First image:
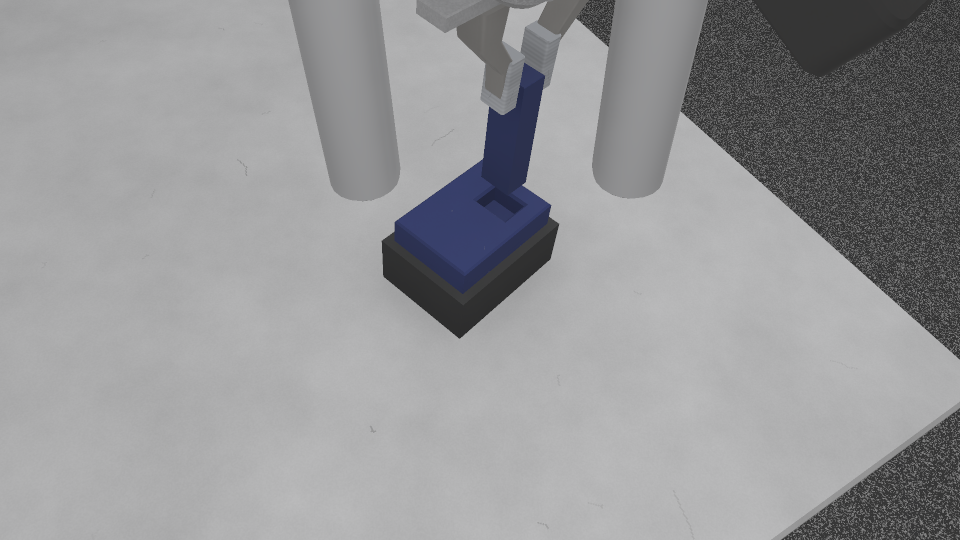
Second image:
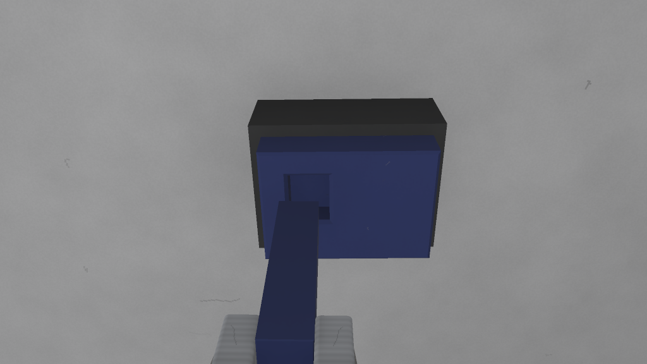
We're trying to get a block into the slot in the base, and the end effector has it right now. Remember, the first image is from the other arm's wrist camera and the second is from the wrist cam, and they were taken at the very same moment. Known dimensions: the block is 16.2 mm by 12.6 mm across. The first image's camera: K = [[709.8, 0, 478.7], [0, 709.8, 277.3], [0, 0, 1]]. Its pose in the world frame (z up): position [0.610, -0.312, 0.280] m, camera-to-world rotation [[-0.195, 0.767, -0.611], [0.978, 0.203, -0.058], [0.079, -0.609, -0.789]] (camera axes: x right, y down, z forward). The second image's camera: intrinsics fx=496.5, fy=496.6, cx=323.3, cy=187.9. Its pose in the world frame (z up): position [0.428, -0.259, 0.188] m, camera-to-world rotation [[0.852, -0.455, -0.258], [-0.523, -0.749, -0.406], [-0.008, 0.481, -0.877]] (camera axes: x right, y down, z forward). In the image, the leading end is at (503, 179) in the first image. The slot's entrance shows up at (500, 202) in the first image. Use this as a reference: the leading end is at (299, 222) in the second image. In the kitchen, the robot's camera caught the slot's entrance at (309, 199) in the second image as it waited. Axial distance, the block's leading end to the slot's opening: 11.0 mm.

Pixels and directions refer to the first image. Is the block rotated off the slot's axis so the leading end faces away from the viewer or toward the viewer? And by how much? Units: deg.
0°
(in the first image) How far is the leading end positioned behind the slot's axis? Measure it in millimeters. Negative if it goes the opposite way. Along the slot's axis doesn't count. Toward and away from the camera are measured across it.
3.5
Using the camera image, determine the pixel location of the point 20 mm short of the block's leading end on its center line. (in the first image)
(508, 146)
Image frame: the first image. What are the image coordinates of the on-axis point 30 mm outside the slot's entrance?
(507, 154)
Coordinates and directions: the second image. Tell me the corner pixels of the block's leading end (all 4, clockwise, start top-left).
(279, 200), (318, 200), (318, 243), (280, 242)
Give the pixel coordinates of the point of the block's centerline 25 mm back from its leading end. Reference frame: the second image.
(294, 270)
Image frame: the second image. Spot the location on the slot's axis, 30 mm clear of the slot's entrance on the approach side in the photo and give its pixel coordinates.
(305, 251)
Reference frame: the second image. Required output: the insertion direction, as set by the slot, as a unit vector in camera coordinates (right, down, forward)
[0.01, -0.48, 0.88]
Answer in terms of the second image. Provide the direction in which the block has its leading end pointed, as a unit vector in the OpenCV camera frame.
[0.01, -0.48, 0.88]
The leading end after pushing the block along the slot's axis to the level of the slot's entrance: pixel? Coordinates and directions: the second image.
(300, 205)
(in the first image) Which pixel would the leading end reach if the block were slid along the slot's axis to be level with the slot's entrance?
(500, 196)
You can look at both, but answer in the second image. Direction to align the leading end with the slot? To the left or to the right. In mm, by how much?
right, 2.6 mm
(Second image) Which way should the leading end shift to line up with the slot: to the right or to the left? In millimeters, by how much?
right, 2.6 mm
